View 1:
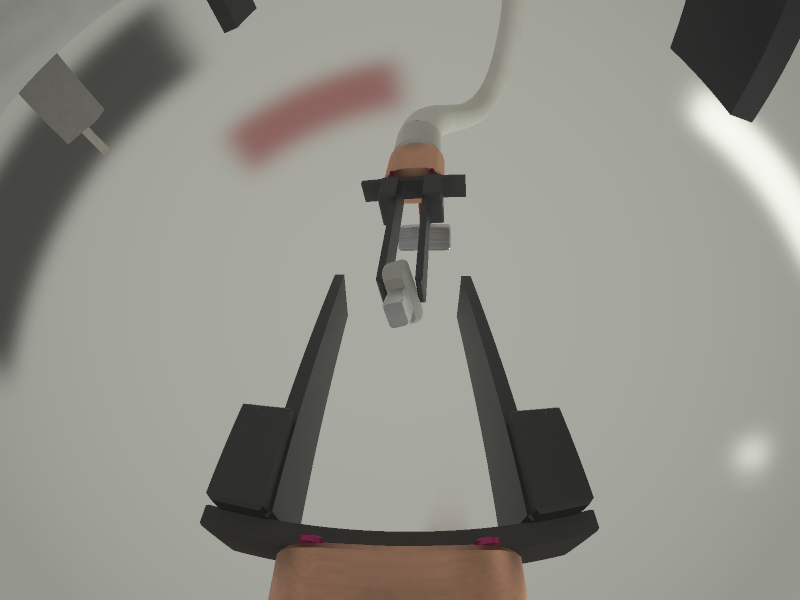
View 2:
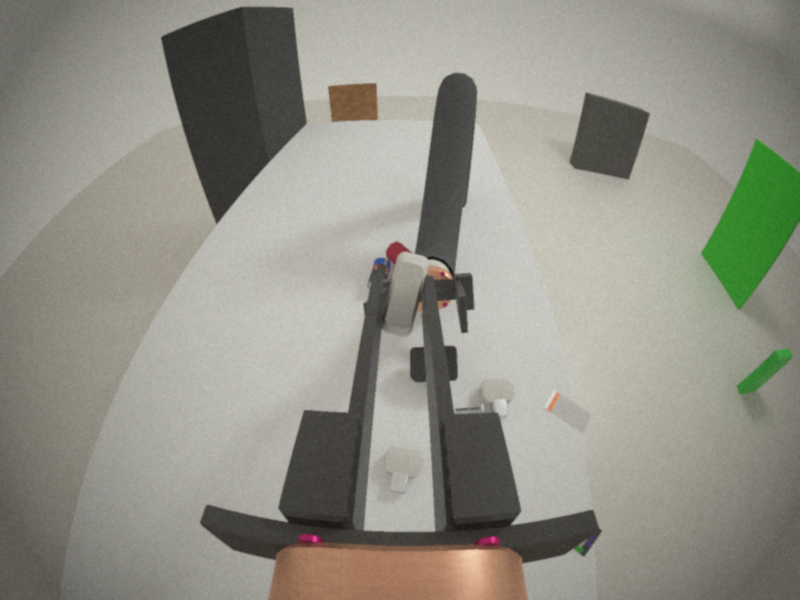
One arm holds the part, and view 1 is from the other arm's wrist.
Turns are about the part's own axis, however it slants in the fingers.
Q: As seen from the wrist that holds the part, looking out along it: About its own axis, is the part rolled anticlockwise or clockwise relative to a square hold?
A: Clockwise

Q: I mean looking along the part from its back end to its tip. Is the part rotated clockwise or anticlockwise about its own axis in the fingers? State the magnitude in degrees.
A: 13 degrees clockwise

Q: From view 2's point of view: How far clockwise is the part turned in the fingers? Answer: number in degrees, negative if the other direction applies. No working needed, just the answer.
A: +13

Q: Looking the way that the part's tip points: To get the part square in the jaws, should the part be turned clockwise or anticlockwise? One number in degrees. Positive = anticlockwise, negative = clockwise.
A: +13
